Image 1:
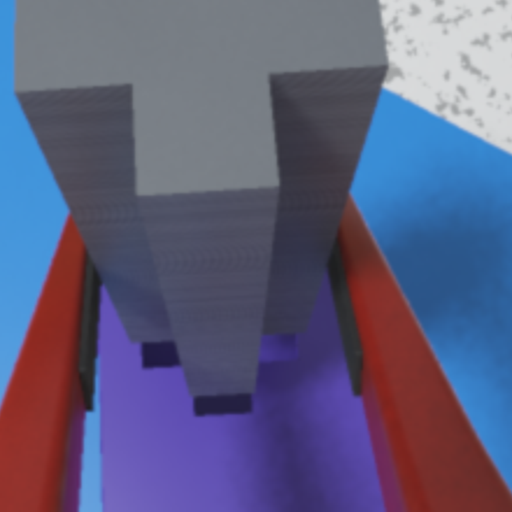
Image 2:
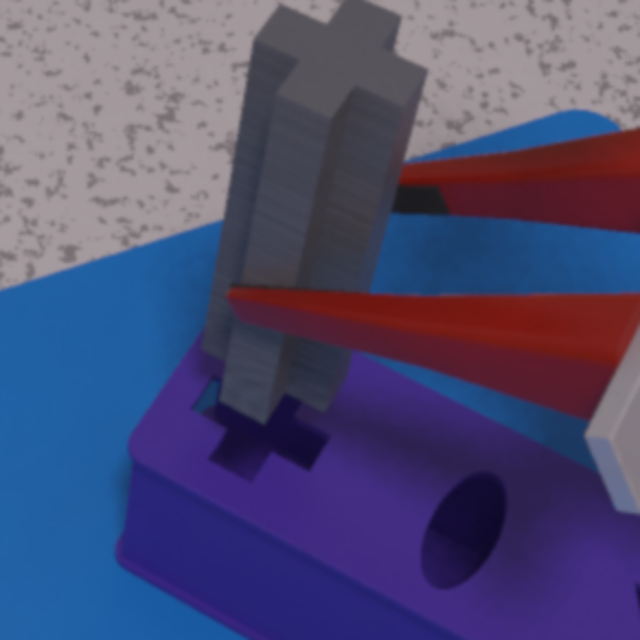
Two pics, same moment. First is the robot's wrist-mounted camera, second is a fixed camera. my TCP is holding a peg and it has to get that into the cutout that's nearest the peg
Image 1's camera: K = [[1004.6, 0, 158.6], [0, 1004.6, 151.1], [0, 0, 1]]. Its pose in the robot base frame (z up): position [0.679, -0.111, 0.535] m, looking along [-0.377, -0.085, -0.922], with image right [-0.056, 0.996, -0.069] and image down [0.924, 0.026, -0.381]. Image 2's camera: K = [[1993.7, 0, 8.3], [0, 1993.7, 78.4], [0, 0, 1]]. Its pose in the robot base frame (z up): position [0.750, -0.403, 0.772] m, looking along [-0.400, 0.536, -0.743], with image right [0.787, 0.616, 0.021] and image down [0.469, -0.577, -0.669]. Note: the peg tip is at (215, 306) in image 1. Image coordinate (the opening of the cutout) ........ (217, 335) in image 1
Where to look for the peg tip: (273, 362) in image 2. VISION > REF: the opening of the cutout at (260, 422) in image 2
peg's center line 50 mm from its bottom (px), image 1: (210, 236)
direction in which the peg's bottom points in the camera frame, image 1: [0.07, 0.38, 0.92]
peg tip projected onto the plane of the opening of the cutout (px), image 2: (261, 422)
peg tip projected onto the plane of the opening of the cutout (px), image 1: (217, 336)

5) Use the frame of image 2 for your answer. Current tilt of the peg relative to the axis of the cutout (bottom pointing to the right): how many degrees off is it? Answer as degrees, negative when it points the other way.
0
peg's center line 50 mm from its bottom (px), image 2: (298, 250)
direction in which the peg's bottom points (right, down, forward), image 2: [-0.02, 0.67, 0.74]
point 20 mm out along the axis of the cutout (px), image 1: (216, 316)
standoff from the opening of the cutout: 30 mm
